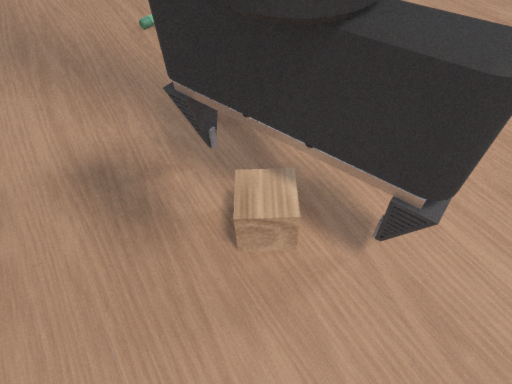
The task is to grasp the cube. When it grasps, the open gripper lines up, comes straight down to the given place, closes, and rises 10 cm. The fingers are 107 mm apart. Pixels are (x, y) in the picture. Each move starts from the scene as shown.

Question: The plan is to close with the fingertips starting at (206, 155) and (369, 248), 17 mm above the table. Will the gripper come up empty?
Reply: Yes.

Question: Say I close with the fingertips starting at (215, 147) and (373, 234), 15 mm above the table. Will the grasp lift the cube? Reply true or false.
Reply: false

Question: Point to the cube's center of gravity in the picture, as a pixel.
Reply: (265, 210)

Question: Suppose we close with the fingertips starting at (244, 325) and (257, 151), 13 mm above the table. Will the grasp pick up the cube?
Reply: Yes.

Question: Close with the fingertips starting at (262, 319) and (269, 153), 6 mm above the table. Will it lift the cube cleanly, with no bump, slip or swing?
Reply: Yes

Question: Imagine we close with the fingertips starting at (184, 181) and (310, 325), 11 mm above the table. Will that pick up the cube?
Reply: No

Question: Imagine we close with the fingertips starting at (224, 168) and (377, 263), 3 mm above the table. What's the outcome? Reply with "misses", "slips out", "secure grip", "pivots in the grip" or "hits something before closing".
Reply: slips out

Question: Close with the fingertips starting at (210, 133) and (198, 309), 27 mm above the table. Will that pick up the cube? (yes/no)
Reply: no

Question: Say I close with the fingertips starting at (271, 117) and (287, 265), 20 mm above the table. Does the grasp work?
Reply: Yes.

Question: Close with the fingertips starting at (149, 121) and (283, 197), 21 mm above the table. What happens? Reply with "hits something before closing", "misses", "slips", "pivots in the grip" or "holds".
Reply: hits something before closing
